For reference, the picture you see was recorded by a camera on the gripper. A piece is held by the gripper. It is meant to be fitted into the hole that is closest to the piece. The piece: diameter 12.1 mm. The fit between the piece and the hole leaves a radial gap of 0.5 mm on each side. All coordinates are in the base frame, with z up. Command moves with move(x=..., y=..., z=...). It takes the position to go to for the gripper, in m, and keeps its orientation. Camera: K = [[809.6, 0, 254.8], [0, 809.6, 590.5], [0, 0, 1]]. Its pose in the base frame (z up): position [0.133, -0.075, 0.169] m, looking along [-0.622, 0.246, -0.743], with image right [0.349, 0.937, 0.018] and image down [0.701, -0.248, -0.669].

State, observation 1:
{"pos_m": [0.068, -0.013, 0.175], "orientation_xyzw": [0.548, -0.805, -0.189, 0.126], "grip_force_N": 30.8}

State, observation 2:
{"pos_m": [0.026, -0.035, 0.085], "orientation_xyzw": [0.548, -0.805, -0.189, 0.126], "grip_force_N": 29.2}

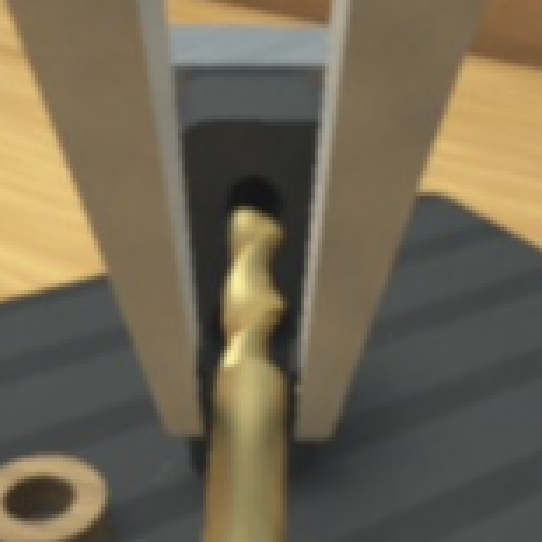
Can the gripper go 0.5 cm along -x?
move(x=0.021, y=-0.035, z=0.085)
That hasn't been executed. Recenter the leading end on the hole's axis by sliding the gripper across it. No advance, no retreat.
move(x=0.026, y=-0.035, z=0.085)
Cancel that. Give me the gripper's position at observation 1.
[0.068, -0.013, 0.175]
